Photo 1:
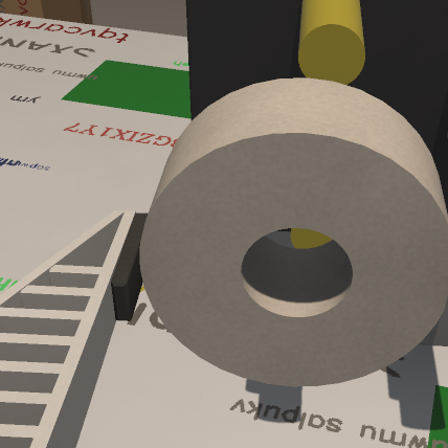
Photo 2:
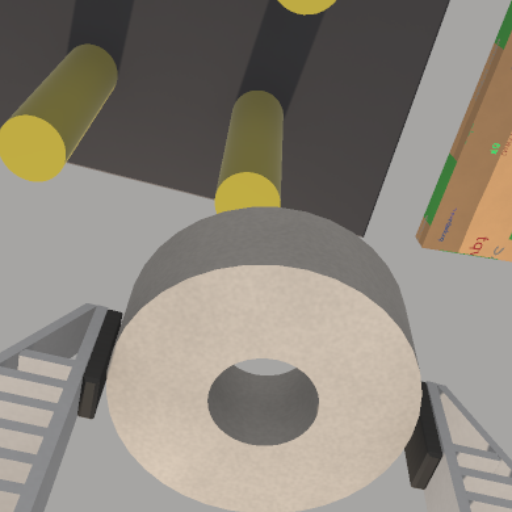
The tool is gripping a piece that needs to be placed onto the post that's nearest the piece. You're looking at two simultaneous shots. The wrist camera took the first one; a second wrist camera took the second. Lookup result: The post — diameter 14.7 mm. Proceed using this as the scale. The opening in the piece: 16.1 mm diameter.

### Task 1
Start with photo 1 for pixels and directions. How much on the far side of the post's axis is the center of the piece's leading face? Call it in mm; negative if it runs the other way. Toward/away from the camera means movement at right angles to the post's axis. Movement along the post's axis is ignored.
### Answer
3
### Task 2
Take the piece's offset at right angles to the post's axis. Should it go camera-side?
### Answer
Yes.
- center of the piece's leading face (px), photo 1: (300, 208)
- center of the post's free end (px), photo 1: (331, 56)
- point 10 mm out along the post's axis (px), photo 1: (331, 75)
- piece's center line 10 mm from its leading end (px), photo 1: (298, 243)
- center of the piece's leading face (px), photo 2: (266, 335)
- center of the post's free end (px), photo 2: (247, 203)
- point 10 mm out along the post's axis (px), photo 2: (245, 223)
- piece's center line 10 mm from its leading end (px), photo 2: (264, 372)
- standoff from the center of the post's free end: 56 mm
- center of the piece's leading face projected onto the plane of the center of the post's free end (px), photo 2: (273, 196)
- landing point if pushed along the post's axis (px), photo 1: (307, 69)
